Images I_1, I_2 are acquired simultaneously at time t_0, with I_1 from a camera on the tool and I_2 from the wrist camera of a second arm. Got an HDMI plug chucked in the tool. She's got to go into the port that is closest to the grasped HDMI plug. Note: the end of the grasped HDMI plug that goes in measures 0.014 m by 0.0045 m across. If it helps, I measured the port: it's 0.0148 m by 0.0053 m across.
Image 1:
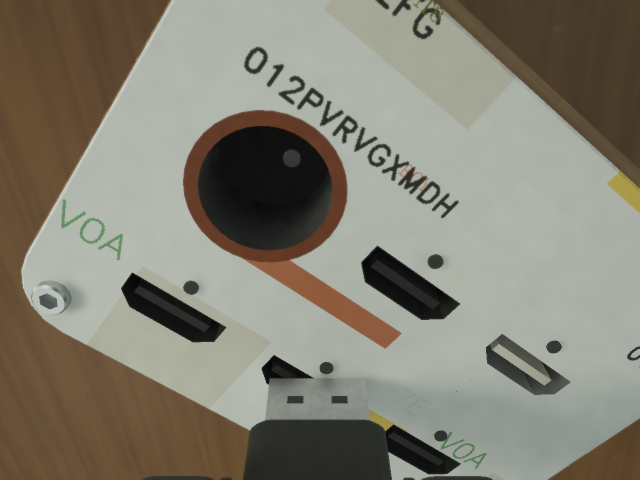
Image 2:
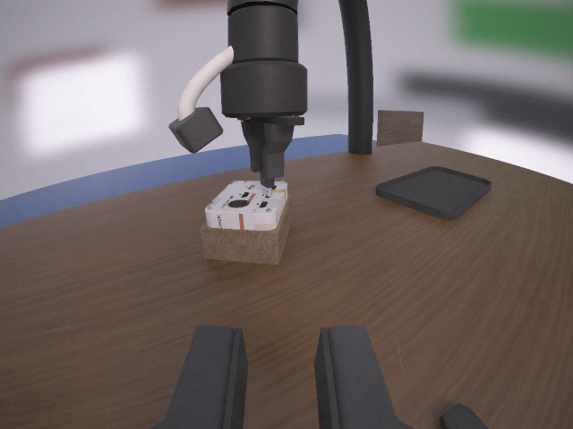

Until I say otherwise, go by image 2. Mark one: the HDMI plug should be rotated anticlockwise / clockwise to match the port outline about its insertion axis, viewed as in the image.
clockwise
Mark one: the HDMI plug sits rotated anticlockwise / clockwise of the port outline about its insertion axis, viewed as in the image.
anticlockwise
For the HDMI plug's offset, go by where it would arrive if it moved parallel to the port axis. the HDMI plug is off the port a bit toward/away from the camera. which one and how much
away, 1.7 mm
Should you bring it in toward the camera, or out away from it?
In toward the camera
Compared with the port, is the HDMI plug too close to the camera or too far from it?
Too far
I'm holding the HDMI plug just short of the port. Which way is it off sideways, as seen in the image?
Left.
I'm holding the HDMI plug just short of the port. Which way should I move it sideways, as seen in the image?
Right.
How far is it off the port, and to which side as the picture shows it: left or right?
1.2 mm to the left
